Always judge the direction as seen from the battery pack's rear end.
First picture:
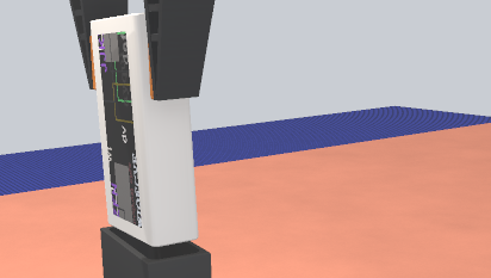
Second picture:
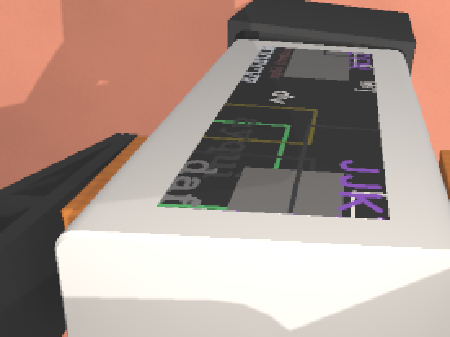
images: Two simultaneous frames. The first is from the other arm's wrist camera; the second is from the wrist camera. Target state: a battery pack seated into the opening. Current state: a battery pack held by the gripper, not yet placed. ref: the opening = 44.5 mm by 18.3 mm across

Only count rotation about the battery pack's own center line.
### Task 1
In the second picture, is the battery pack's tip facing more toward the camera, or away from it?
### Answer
away
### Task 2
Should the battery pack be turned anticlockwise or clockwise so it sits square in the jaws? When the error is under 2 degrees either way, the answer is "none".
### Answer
anticlockwise
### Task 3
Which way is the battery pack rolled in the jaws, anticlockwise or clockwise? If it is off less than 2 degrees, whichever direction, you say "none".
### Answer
clockwise
